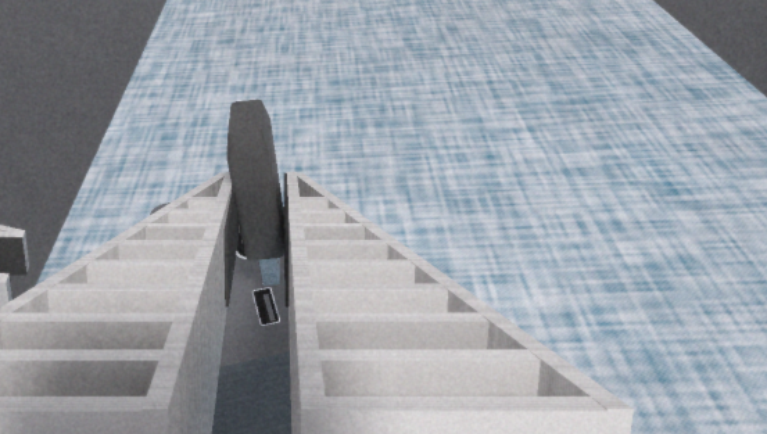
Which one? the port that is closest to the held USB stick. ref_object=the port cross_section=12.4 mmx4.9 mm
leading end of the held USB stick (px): (271, 269)
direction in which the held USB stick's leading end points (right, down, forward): [0.12, 0.82, 0.57]
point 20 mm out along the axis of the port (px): (260, 255)
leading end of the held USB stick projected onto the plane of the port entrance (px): (274, 300)
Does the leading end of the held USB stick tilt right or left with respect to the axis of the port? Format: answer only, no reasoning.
right
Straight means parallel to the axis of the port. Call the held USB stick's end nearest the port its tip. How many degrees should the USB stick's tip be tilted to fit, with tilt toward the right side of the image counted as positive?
-3°
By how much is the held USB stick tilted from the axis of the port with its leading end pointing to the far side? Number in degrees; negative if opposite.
-2
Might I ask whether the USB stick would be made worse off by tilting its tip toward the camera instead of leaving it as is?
Yes
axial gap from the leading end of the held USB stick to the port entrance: 13 mm
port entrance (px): (265, 306)
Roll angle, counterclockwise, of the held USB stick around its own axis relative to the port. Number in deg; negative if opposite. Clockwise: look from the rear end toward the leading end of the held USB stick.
-13
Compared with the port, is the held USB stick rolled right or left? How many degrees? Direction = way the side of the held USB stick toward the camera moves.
left, 13°
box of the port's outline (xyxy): [252, 287, 279, 325]
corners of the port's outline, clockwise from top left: (252, 291), (269, 287), (279, 321), (261, 325)
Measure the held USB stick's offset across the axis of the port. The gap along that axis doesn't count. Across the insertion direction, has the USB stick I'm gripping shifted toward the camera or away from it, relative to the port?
It has shifted away from the camera.
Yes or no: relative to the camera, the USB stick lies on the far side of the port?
Yes
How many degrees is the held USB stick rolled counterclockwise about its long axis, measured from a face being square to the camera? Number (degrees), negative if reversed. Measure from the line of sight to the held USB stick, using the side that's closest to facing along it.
-7
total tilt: 4°
